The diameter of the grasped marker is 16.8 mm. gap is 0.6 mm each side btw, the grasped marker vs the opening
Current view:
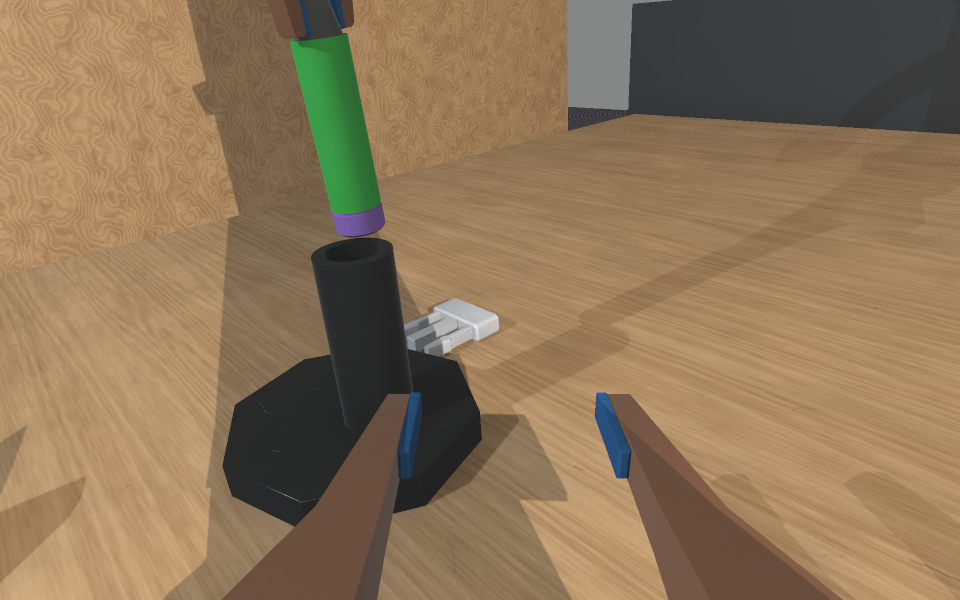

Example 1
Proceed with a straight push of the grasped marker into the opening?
Not yet. Tilt the grasped marker's top 3 degrees to the right and 3 degrees further from the camera, pivoting on its bottom. Move the grasped marker 4.2 mm to the left and 15.0 mm nearer to the camera. Then guide it straight in.

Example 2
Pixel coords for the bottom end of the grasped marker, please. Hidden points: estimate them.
x=361, y=228

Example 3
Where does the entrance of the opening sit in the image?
x=352, y=251

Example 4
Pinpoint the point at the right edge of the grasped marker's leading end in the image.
x=382, y=224

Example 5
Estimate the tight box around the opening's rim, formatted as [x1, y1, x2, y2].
[323, 241, 380, 261]

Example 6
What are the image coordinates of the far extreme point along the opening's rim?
x=351, y=242

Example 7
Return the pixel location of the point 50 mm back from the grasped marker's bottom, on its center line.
x=327, y=74

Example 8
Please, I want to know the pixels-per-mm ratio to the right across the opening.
3.2

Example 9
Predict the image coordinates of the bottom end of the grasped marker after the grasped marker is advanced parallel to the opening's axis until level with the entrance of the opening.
x=362, y=235

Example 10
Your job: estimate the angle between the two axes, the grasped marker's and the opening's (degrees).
5 degrees
